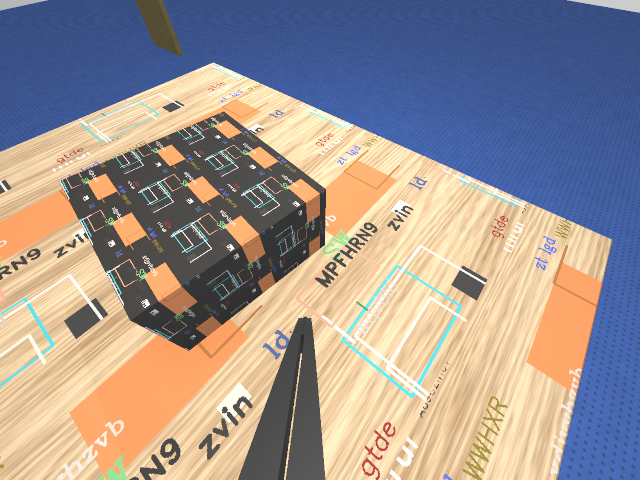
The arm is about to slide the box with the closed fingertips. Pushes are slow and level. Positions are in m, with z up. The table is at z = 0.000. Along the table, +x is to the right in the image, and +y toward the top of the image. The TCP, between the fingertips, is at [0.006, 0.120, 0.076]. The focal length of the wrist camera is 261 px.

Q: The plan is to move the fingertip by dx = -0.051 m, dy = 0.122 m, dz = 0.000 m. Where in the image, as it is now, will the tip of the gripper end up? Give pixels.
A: [250, 183]

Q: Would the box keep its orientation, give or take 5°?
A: No
